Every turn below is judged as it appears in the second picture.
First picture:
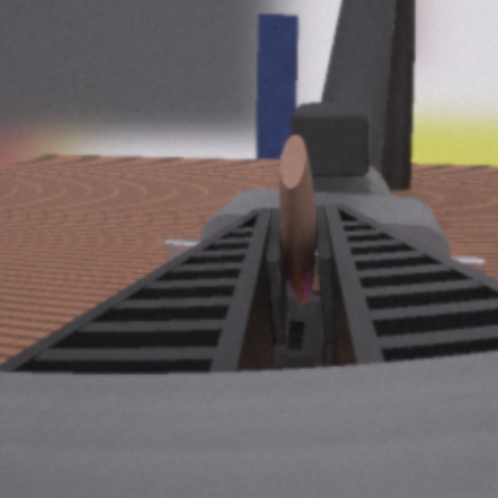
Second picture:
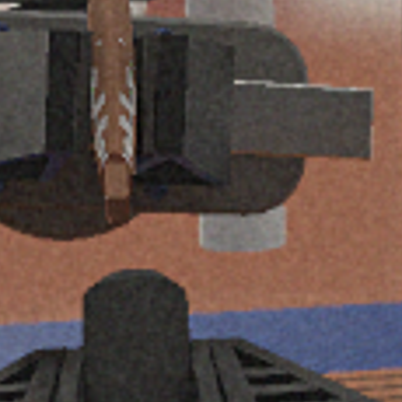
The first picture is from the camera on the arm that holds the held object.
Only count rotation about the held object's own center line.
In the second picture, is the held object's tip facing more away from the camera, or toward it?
Toward

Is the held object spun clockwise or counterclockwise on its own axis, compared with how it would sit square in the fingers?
Counterclockwise
